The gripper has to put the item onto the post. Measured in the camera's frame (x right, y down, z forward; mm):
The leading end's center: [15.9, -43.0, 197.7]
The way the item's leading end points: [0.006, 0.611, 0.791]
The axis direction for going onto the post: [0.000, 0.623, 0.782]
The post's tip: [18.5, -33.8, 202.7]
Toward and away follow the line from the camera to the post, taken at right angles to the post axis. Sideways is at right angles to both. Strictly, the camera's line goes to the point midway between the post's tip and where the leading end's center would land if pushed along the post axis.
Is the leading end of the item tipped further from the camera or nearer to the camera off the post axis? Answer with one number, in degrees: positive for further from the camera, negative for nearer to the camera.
1
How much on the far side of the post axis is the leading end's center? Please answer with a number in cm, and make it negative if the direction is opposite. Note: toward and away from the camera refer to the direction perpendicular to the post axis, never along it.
0.38
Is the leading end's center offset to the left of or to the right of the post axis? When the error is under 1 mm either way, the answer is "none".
left
